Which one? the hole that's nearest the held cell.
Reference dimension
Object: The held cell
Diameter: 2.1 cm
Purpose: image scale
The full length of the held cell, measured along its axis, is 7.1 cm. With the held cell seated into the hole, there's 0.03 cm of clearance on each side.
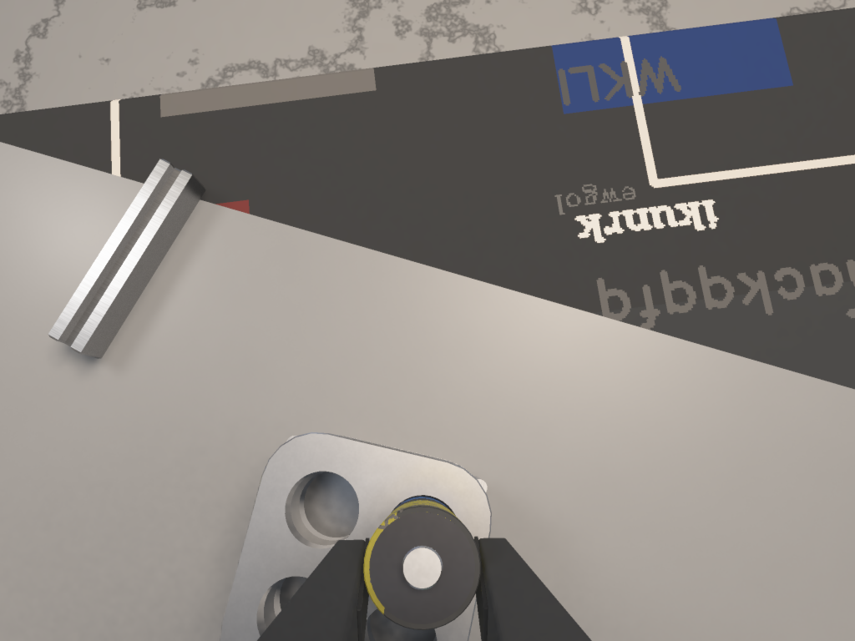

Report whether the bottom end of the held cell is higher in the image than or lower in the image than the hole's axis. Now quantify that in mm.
0.0 mm

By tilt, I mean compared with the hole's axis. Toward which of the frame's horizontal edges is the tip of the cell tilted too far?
Toward the bottom edge

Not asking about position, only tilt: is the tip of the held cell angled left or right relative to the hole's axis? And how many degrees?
2° left

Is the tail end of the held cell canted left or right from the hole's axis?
Right

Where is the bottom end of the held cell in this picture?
(421, 535)

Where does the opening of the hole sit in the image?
(422, 534)

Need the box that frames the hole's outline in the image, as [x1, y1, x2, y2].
[385, 495, 460, 573]

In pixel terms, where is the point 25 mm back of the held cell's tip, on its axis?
(421, 543)

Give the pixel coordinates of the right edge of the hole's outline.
(460, 534)

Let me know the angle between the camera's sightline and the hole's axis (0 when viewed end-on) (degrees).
7

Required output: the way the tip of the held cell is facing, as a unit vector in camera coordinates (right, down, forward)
[-0.01, 0.24, 0.97]

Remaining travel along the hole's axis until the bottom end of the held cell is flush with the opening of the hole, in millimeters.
Hard to tell from nearly end-on: roughly 0 to 5 mm. A look from the side would help.

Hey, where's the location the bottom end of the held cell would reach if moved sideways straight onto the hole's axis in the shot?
(422, 535)

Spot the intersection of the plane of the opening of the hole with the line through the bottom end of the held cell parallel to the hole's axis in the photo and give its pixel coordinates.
(422, 534)
